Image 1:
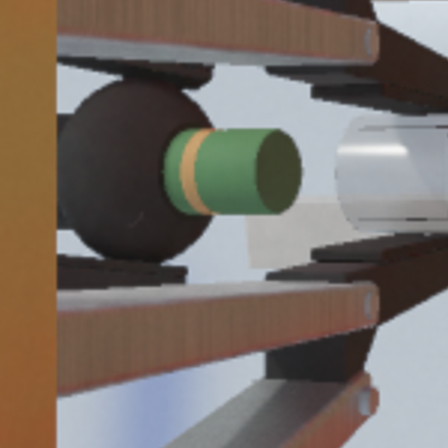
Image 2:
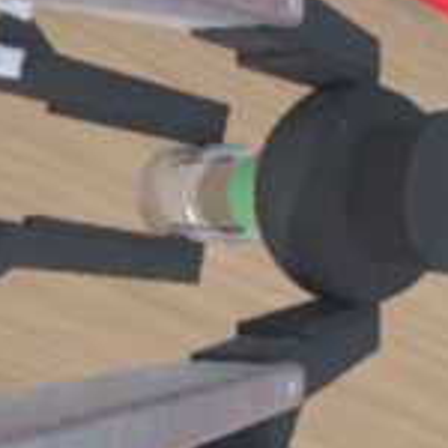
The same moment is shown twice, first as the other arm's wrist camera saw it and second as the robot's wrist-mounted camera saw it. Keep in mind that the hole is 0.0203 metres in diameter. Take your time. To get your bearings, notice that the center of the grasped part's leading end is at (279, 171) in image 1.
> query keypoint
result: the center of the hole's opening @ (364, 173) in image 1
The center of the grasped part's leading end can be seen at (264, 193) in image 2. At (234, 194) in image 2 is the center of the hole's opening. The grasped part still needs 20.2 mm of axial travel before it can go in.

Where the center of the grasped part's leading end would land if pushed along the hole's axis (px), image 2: (223, 193)

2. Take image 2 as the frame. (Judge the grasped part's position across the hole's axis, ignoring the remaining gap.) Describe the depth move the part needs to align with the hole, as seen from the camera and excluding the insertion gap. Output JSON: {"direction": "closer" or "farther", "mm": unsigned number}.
{"direction": "farther", "mm": 3}

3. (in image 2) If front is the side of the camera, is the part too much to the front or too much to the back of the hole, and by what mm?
Too much to the front, 3 mm.
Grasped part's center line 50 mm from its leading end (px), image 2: (394, 193)
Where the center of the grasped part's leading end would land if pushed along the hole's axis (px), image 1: (358, 171)
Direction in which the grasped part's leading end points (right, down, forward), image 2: [-0.63, 0.02, 0.78]
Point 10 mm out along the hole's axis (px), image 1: (325, 173)
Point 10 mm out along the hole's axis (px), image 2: (253, 194)
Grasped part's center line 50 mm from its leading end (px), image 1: (106, 171)
